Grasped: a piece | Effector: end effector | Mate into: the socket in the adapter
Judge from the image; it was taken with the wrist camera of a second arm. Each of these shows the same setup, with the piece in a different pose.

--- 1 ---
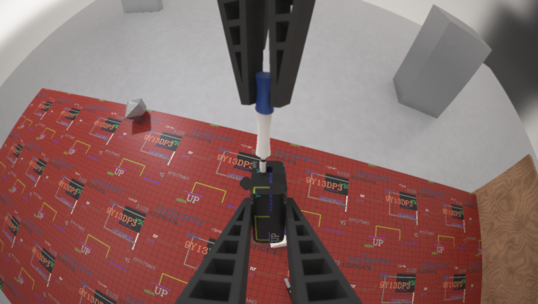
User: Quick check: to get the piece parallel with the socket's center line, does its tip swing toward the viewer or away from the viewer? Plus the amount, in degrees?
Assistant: Toward, 2 deg

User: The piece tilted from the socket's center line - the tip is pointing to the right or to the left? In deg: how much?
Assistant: Left, 2 deg

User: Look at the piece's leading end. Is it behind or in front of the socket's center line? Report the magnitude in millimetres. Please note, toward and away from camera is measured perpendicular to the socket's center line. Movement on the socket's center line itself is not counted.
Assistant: In front, 2.0 mm

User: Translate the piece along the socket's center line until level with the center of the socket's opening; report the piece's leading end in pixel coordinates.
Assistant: (262, 171)

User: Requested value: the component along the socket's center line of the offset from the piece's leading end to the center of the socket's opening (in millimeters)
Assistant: 1.3 mm

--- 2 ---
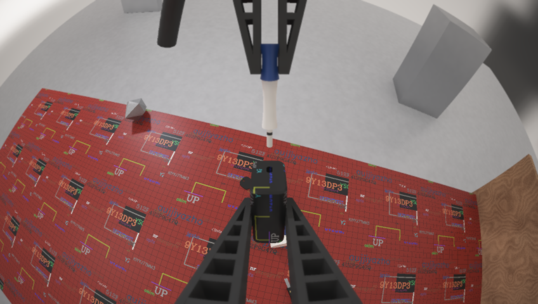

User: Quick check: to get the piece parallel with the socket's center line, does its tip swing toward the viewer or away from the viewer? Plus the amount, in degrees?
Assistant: 0 deg

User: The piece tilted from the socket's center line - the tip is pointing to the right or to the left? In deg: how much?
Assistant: 0 deg

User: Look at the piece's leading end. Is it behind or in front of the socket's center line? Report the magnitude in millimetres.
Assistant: 0.0 mm

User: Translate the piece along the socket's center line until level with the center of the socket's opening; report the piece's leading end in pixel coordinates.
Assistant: (269, 169)

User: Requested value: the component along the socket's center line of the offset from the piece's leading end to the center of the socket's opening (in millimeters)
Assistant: 16.0 mm

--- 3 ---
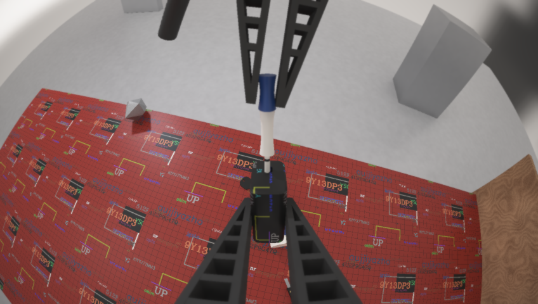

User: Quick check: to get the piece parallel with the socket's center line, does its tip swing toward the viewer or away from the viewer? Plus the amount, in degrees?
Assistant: Away, 4 deg

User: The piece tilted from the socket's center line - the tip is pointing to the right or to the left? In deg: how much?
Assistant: 0 deg

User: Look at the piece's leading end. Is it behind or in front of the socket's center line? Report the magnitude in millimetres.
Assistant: In front, 1.2 mm

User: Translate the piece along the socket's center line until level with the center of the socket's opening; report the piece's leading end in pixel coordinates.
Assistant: (267, 170)

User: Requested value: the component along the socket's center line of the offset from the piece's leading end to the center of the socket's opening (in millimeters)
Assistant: 0.3 mm

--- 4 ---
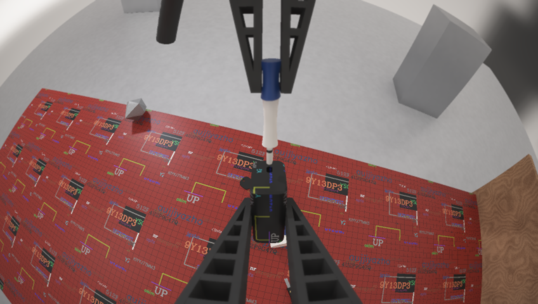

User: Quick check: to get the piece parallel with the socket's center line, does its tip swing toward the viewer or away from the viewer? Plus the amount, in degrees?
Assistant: Toward, 2 deg

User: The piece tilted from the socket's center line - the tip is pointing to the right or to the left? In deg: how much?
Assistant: Left, 1 deg

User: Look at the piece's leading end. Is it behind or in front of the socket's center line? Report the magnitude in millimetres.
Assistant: In front, 5.2 mm

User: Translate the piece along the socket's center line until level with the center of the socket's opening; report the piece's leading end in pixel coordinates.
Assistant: (269, 174)

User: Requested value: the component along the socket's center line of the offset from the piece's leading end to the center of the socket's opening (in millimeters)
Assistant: 8.5 mm

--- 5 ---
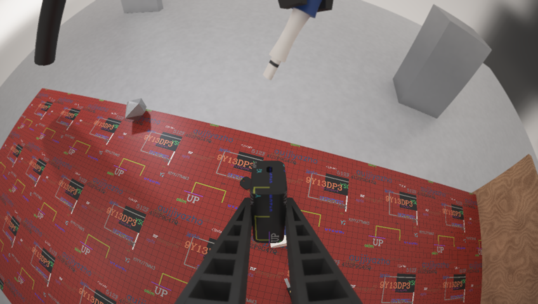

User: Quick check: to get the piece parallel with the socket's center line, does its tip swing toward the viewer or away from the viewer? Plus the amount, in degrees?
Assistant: Toward, 5 deg

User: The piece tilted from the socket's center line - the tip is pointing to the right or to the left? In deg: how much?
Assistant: Left, 26 deg

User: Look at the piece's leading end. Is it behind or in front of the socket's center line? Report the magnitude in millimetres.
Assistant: Behind, 1.5 mm

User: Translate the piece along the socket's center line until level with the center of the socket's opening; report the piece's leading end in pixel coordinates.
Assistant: (267, 168)

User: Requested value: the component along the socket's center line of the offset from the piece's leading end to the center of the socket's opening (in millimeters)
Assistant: 52.9 mm

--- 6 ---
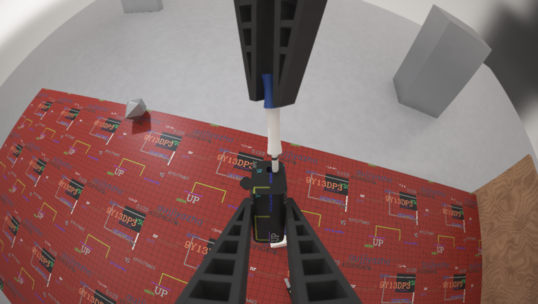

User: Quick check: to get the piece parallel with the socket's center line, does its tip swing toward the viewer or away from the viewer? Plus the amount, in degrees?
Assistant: Away, 10 deg

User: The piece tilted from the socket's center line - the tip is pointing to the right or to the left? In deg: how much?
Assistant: Right, 3 deg

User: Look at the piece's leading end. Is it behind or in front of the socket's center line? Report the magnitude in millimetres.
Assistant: In front, 1.5 mm

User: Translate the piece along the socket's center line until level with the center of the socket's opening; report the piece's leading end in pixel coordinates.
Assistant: (275, 171)

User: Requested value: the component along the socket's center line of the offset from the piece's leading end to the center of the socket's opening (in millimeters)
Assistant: 0.6 mm

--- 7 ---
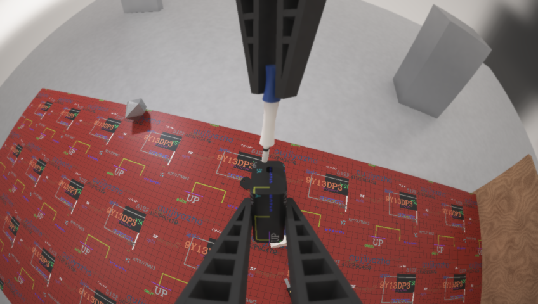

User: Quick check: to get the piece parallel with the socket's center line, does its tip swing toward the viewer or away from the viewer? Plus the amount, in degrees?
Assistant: Away, 1 deg

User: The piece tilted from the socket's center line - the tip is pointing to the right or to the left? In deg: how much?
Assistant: Left, 6 deg

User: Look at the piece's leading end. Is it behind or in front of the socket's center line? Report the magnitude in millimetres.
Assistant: Behind, 3.0 mm

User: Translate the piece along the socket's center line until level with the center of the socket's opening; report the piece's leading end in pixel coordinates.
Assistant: (265, 166)

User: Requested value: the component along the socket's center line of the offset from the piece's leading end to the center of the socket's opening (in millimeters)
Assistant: 4.8 mm

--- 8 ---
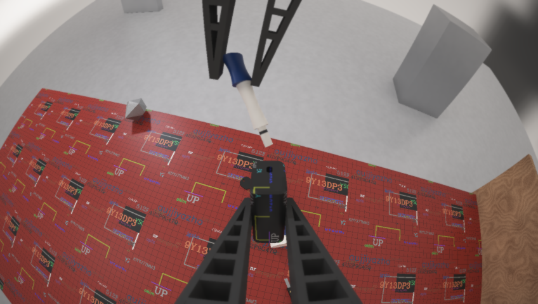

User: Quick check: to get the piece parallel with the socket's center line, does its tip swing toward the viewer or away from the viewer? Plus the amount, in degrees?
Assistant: Away, 24 deg

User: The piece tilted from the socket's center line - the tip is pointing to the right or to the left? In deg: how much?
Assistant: Right, 22 deg

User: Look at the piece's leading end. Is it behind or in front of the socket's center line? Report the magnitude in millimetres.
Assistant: In front, 2.7 mm

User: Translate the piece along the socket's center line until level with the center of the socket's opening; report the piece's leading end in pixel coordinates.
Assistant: (269, 172)

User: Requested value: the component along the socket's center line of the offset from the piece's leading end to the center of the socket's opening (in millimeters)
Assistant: 17.0 mm
